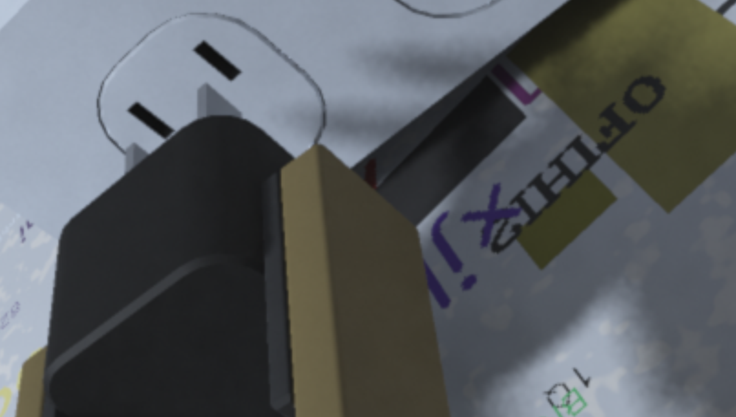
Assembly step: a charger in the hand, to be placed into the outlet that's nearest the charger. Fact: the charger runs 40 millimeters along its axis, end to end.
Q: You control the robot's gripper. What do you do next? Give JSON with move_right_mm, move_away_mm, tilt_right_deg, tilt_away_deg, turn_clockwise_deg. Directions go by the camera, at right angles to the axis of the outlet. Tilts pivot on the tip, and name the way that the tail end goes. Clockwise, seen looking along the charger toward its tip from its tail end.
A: {"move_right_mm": 0.1, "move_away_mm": 0.0, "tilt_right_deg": 0, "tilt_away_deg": 0, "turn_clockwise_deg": -2}
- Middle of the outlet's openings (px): [212, 114]
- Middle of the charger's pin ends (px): [211, 152]
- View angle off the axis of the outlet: 35 deg
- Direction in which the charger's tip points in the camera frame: [-0.01, -0.72, 0.69]
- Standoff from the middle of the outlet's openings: 8 mm
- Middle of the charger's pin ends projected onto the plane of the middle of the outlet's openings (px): [211, 113]
